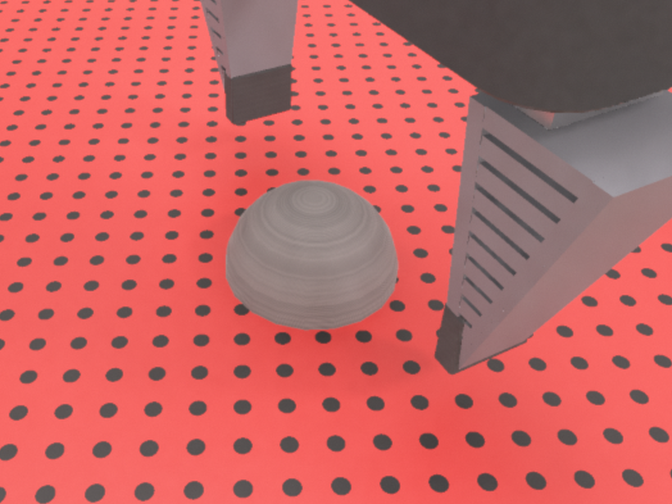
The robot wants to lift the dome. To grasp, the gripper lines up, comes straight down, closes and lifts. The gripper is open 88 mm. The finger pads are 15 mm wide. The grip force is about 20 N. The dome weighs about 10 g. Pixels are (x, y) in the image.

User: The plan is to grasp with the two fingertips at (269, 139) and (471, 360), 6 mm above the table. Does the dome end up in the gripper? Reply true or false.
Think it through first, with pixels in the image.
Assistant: Way in: clear.
The fingers overlap it by 14 mm from their tips.
Width at the pads: 36 mm
Once gripped, the pads press on it about 25° from head-on.
Weight: about 10 g
Center of mass: (311, 241), 11 mm horizontally from the middle of where it's gripped
The pads can hold that.
Answer: true
